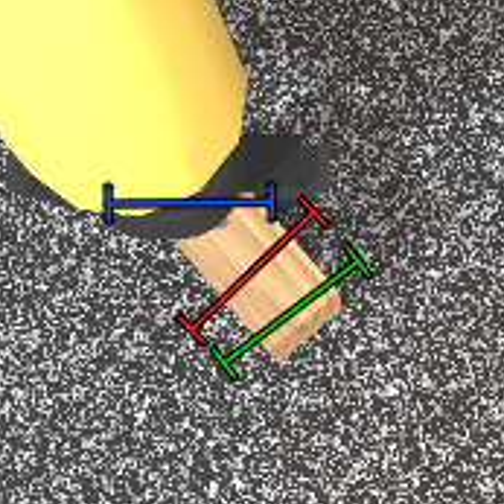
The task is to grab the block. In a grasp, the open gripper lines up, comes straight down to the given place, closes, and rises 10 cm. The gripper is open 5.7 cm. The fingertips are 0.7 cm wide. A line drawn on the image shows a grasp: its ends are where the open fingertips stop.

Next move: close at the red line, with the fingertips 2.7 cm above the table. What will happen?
It's held firmly, and lifts cleanly.
